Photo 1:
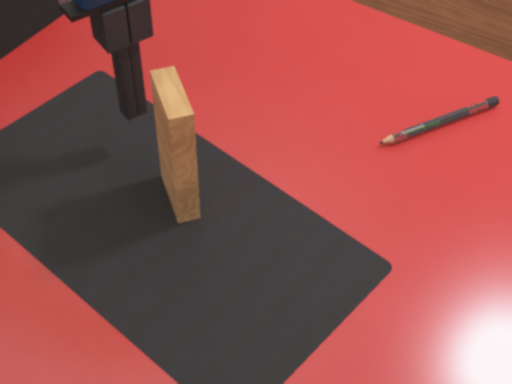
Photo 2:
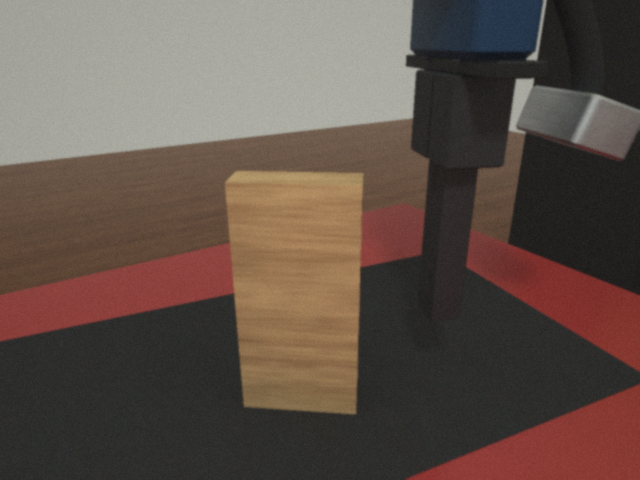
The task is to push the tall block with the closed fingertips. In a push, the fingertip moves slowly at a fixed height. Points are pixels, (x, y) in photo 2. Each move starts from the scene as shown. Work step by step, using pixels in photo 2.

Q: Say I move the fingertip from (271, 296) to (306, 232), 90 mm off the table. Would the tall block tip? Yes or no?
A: Center of mass: (299, 298)
The push is 90 mm up, and the edge of the base is 12 mm past the center of mass.
Tipping takes table friction over about 0.1, and most tables have more.
Answer: Yes

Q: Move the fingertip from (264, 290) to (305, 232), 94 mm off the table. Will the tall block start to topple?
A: Center of mass: (299, 298)
The push is 94 mm up, and the edge of the base is 11 mm past the center of mass.
Tipping takes table friction over about 0.1, and most tables have more.
Answer: Yes.
